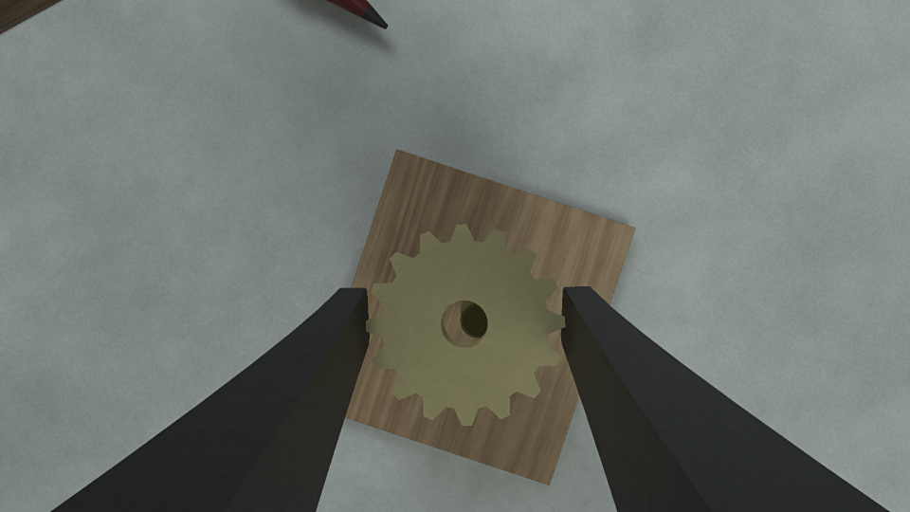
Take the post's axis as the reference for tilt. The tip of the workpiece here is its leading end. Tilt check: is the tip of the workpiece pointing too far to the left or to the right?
right

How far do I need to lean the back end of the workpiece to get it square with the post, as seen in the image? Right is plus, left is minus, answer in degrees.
3°

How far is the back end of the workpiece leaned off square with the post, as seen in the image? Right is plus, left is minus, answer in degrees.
-3°

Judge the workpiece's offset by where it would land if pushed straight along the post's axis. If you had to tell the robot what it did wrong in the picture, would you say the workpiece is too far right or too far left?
I'd say it's too far left.

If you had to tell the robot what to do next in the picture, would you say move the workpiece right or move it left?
I'd say move it right.

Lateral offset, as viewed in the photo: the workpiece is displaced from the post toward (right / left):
Left

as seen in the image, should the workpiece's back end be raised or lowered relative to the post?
it should be lowered.

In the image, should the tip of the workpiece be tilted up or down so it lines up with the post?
up

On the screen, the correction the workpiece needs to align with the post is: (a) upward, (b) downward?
(b) downward
